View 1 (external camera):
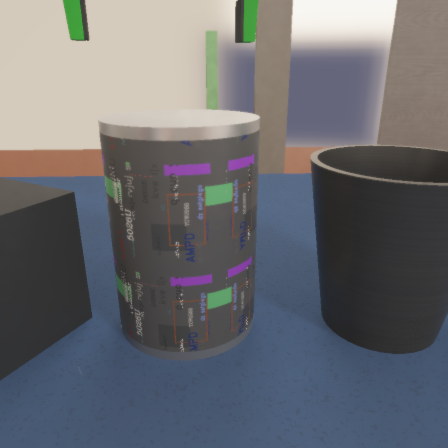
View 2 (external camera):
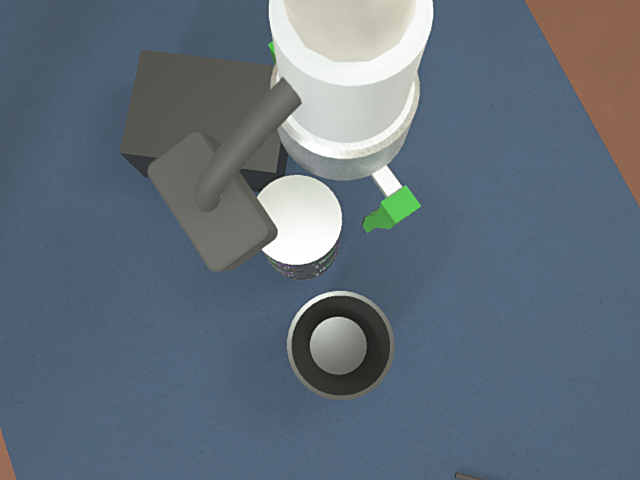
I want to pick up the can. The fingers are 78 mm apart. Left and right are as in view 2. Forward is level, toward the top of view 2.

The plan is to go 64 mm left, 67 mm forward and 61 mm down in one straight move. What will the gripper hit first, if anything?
The can
